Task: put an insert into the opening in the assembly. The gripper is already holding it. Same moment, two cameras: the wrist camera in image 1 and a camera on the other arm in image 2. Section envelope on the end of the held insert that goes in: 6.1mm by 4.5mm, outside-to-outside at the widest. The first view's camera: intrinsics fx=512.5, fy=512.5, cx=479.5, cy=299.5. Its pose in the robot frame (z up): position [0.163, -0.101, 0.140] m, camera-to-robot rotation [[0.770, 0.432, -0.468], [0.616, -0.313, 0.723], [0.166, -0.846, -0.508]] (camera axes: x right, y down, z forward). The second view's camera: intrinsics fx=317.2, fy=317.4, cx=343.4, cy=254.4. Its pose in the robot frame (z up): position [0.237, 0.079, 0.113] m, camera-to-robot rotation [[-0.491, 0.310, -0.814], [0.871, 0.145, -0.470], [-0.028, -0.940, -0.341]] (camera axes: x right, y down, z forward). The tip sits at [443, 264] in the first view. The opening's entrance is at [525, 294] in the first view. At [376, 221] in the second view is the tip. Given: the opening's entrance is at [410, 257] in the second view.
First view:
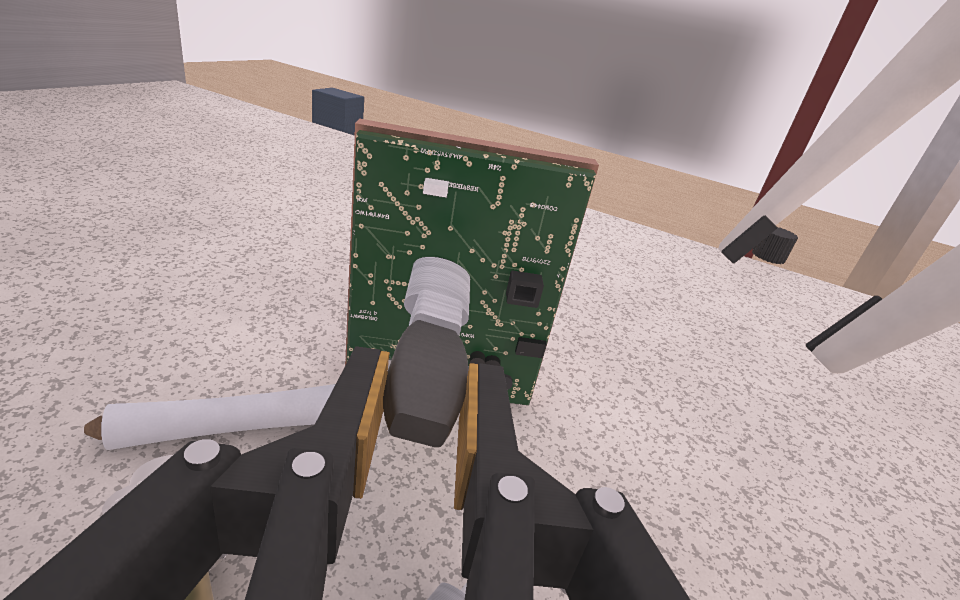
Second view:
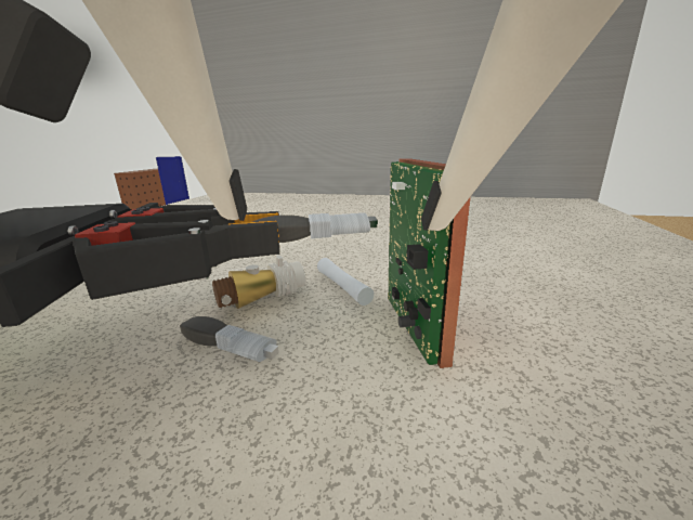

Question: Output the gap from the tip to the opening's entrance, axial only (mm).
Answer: 10.2 mm
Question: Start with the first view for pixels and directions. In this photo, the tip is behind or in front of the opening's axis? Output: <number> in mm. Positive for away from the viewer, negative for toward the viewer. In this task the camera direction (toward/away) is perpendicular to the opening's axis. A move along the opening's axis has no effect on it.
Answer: -16.7
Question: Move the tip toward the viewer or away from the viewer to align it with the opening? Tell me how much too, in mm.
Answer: Away, 16.7 mm
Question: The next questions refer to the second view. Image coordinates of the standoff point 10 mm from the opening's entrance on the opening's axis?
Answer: [390, 258]
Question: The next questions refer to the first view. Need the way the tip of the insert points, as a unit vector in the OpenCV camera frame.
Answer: [0.00, -0.52, 0.85]
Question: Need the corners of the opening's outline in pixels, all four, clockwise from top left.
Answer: [516, 285], [536, 288], [533, 302], [513, 299]
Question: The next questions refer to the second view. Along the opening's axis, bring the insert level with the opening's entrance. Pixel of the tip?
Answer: [393, 220]
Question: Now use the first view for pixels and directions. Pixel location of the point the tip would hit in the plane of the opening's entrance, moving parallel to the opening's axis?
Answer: [445, 249]
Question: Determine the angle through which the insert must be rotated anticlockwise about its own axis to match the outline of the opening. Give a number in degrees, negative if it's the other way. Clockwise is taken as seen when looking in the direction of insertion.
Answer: 11
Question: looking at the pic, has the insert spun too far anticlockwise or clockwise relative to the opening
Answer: clockwise
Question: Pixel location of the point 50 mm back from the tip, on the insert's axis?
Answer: [428, 368]
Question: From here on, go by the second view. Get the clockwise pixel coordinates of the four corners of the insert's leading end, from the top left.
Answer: [375, 215], [377, 220], [377, 227], [374, 223]
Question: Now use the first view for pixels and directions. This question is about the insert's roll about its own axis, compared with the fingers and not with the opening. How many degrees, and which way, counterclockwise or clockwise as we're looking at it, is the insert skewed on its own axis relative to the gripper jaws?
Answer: 11 degrees clockwise
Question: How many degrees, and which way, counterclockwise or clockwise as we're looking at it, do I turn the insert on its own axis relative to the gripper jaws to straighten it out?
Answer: 11 degrees counterclockwise
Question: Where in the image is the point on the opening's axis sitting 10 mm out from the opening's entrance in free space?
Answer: [527, 309]
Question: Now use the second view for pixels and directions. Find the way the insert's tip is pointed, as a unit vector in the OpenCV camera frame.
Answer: [0.99, -0.09, 0.14]
